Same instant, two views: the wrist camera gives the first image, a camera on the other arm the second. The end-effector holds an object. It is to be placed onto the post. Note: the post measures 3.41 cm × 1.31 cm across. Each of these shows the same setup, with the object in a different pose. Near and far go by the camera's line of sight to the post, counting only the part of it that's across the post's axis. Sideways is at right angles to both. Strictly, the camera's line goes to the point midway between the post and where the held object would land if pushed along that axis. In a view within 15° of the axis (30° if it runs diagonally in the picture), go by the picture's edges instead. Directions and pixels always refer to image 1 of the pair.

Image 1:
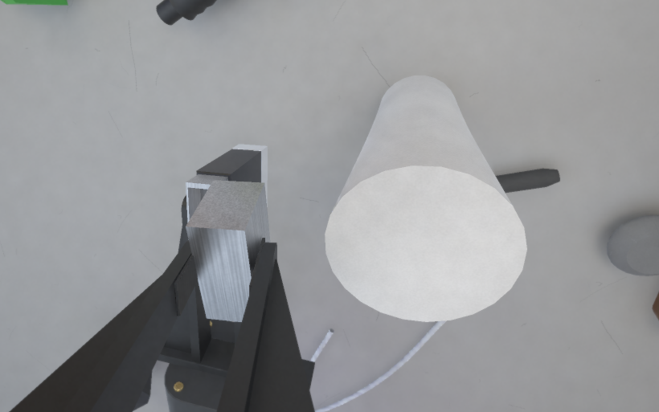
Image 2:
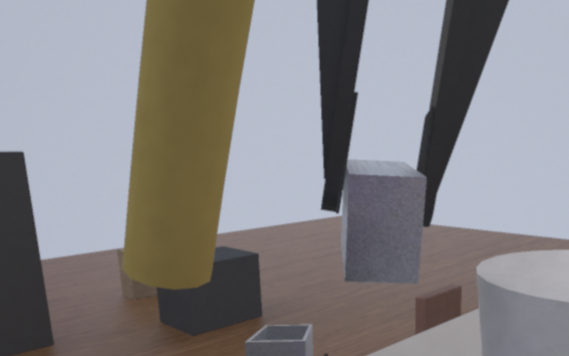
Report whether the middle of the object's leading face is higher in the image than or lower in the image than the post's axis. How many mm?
Higher, 8 mm
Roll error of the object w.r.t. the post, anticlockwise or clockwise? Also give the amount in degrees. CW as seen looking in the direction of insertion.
Anticlockwise, 1°
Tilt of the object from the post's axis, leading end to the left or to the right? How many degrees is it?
Left, 2°
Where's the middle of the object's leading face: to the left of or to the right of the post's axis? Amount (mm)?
Right, 24 mm
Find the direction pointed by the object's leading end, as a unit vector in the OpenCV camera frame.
[0.17, -0.54, 0.83]

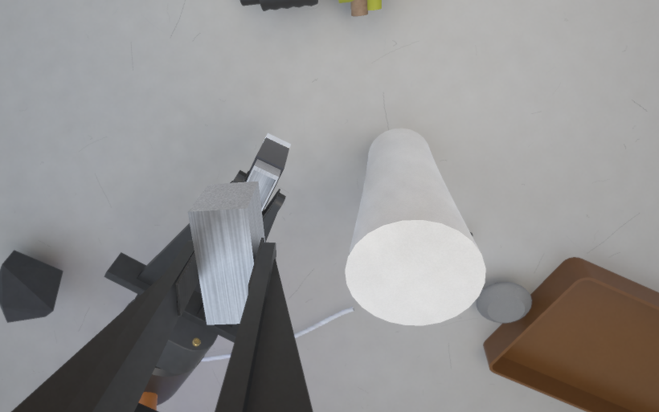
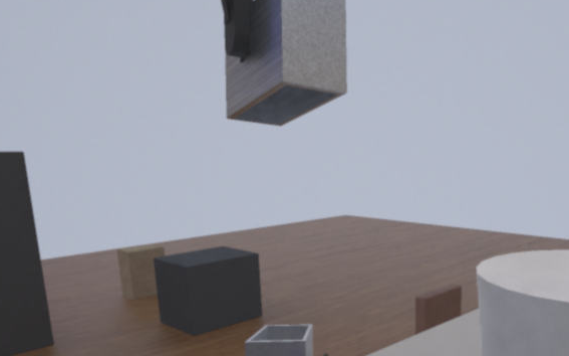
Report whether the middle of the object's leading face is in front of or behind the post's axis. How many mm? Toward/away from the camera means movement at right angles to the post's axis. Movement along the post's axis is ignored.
In front, 11 mm
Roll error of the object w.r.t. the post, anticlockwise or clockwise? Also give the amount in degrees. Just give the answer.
Anticlockwise, 30°
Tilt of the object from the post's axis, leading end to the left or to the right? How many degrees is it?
0°
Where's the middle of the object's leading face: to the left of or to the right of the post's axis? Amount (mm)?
0 mm
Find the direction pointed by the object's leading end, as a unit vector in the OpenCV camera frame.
[0.05, -0.32, 0.95]
